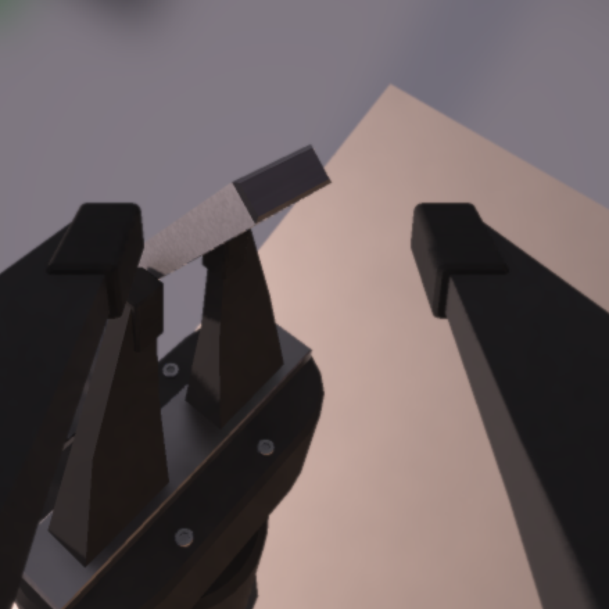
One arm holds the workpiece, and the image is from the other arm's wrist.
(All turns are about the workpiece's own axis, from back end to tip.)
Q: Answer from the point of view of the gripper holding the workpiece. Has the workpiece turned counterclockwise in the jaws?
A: yes

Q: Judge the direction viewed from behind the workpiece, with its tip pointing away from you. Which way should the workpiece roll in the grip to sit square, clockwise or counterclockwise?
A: clockwise

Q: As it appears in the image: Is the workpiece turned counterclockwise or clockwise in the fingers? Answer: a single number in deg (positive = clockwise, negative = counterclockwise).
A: 9.0
